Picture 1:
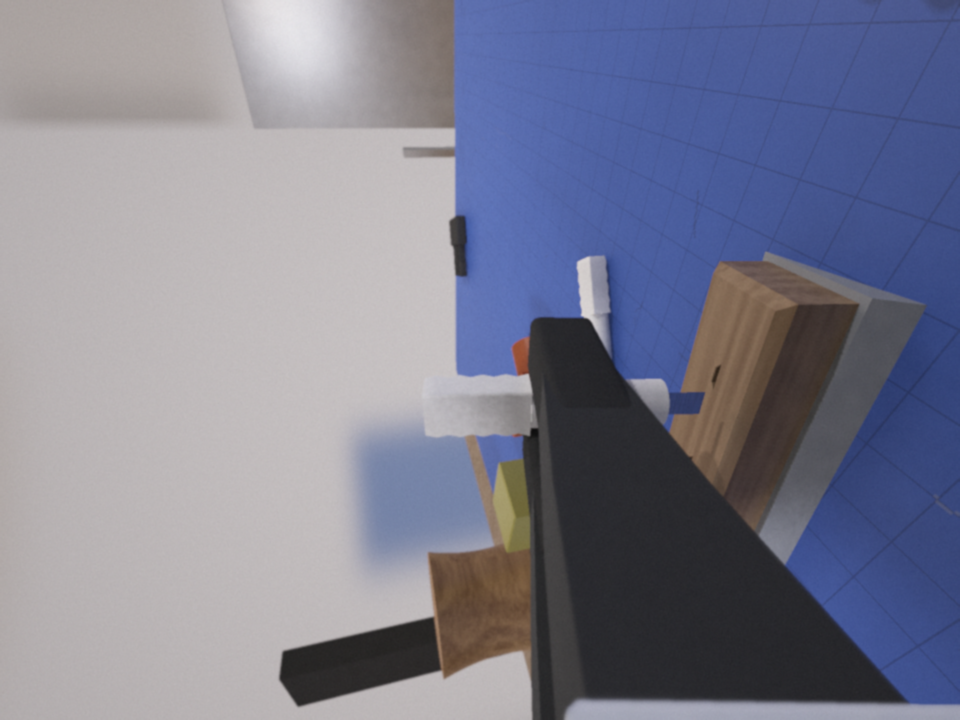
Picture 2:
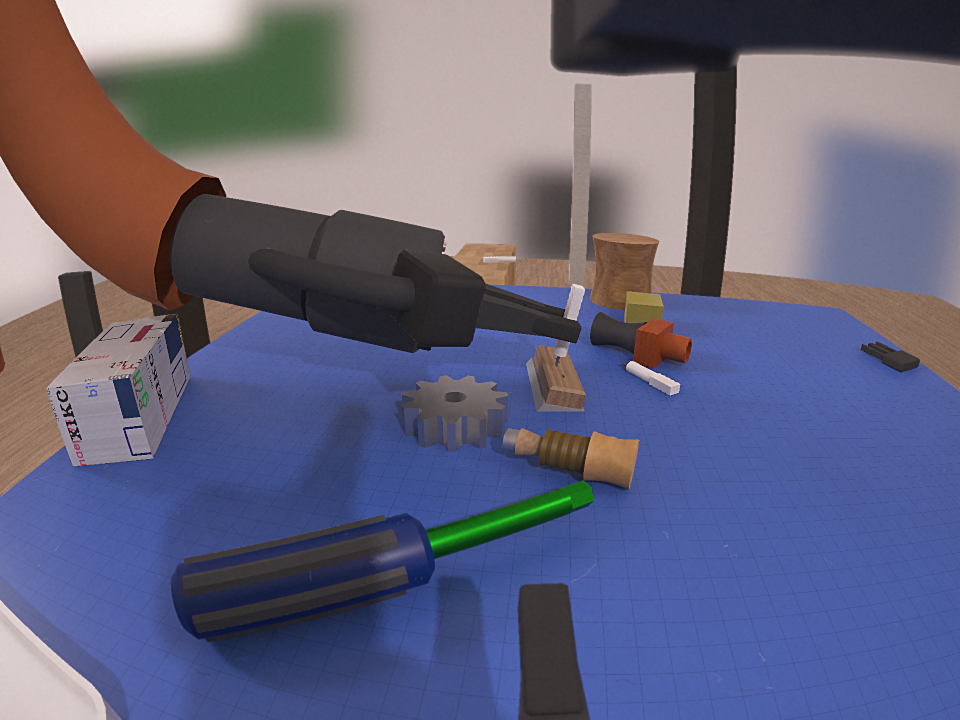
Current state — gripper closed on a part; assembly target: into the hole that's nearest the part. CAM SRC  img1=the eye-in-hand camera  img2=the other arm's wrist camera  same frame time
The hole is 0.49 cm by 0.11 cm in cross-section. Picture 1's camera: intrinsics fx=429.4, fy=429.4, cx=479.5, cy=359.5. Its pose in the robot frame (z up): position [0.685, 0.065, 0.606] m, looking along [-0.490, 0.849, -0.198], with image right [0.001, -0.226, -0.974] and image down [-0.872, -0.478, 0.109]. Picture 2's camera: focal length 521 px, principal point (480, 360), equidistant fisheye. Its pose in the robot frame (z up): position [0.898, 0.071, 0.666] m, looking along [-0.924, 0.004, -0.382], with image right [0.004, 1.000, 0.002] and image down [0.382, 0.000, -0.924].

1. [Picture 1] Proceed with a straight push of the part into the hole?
No. Move the part 4.2 mm up in the image and 3.0 mm away from the camera. Then push it straight in.
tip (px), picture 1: (701, 401)
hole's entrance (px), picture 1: (715, 376)
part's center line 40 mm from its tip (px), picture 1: (452, 406)
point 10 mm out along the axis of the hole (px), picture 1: (656, 377)
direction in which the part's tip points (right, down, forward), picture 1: [1.00, -0.02, 0.01]
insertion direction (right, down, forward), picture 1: [1.00, -0.02, 0.03]
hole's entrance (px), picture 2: (563, 375)
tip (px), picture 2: (556, 365)
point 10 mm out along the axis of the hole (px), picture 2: (568, 358)
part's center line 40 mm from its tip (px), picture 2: (576, 294)
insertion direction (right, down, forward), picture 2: [-0.19, 0.91, 0.37]
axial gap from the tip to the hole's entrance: 4.3 mm
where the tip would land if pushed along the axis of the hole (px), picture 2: (554, 373)
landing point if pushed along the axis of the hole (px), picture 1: (727, 401)
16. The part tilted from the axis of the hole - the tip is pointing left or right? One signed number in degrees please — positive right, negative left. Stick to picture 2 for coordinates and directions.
-1.0
